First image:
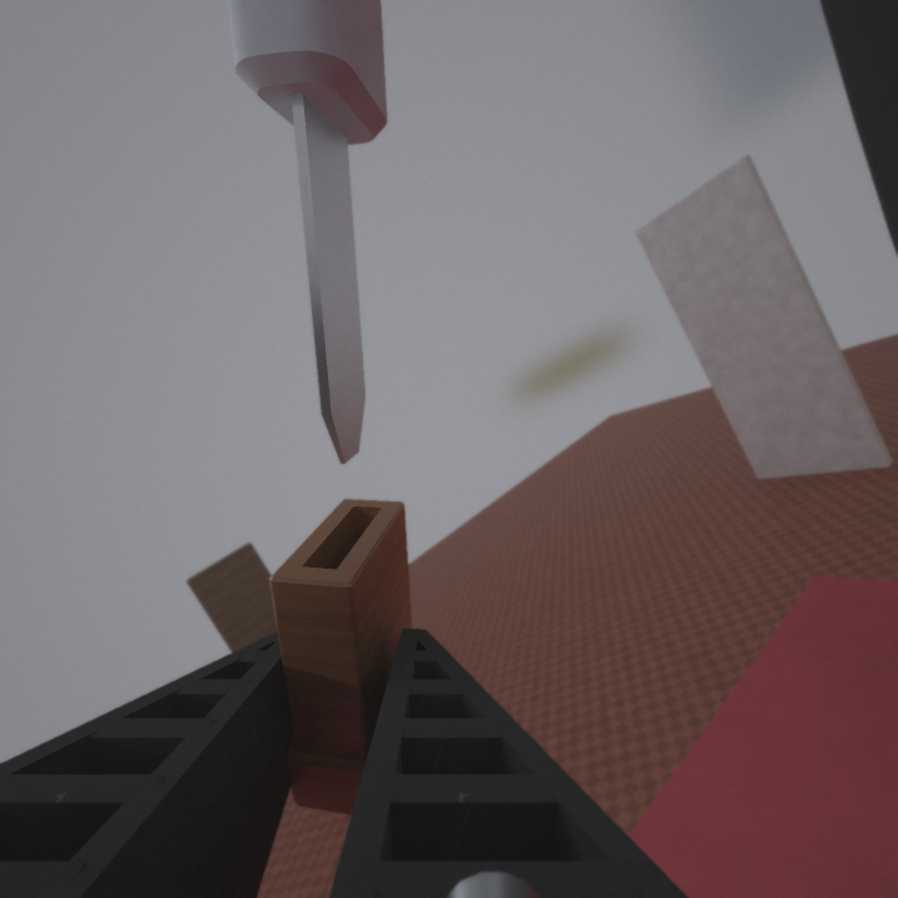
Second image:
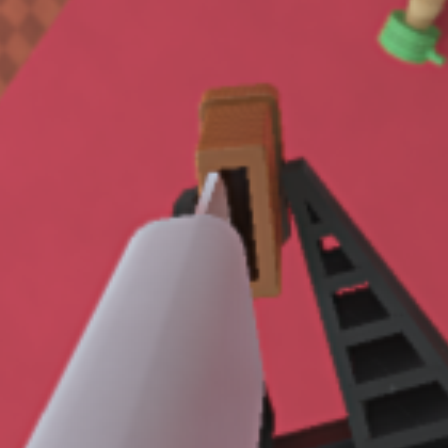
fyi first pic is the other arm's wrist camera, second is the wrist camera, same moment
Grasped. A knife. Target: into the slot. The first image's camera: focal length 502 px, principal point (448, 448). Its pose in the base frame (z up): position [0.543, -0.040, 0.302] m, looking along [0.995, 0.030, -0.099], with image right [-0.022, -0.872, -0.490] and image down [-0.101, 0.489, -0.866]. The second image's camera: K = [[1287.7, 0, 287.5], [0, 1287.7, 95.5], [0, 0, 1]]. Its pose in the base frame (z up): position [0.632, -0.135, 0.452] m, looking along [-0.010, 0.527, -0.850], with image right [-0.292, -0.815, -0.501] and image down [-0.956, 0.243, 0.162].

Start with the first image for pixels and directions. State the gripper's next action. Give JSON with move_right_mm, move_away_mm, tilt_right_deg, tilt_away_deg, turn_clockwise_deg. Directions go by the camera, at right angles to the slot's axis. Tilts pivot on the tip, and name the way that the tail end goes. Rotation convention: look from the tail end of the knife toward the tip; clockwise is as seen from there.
{"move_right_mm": -1.6, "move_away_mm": -5.6, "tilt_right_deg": -1, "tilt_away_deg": -3, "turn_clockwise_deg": 3}
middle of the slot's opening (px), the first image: (346, 533)
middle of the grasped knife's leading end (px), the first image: (350, 457)
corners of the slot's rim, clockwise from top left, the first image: (353, 506), (381, 507), (336, 569), (301, 566)
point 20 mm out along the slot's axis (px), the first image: (332, 396)
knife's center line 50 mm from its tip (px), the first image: (318, 67)
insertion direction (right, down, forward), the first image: [0.03, 0.95, 0.31]
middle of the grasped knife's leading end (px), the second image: (226, 209)
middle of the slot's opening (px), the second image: (238, 225)
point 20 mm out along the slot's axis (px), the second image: (231, 272)
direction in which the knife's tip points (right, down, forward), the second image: [0.02, -0.18, 0.98]
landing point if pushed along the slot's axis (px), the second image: (229, 190)
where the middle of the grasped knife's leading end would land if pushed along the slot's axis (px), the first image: (355, 516)
